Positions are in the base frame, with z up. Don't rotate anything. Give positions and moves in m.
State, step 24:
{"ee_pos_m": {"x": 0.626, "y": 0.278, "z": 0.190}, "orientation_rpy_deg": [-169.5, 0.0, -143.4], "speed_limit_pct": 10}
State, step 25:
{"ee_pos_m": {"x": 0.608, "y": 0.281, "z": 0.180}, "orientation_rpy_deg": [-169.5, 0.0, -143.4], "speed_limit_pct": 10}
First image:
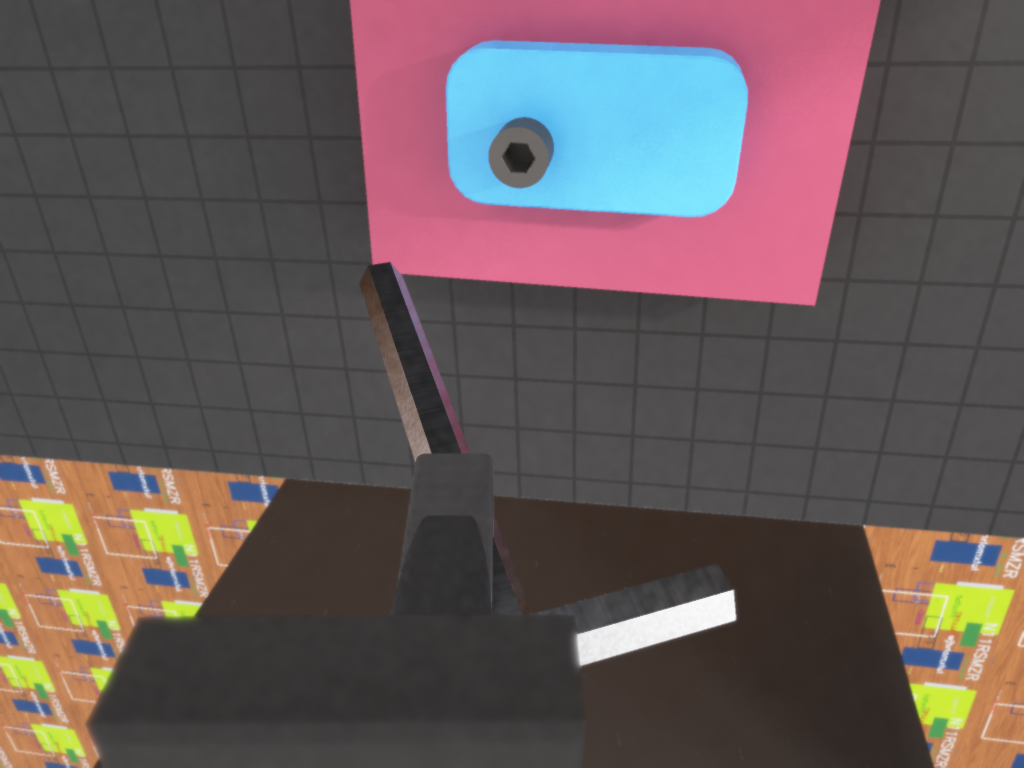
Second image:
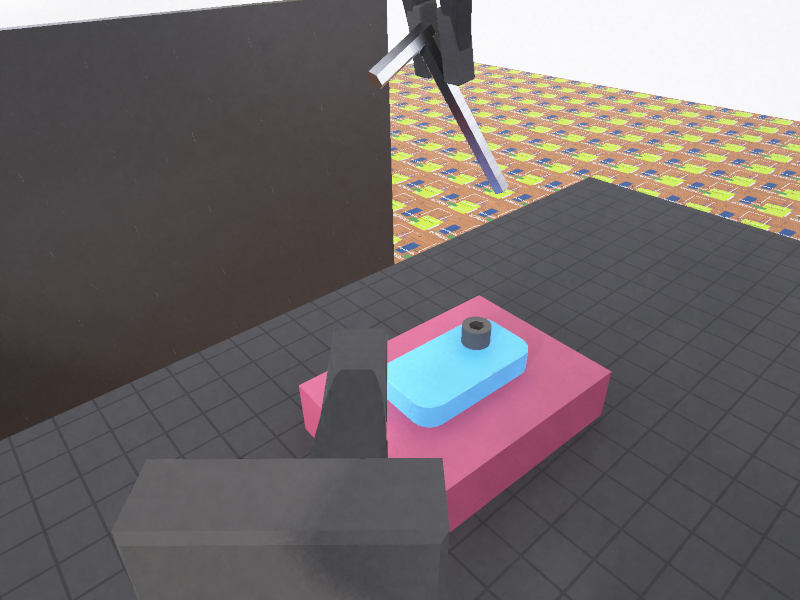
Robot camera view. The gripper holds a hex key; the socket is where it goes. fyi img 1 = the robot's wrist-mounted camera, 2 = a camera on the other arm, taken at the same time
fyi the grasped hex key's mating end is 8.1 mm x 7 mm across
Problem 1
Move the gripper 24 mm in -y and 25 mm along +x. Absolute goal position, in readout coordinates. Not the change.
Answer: {"x": 0.633, "y": 0.257, "z": 0.180}
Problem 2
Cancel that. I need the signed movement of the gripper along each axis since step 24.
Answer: {"x": -0.018, "y": 0.003, "z": -0.010}
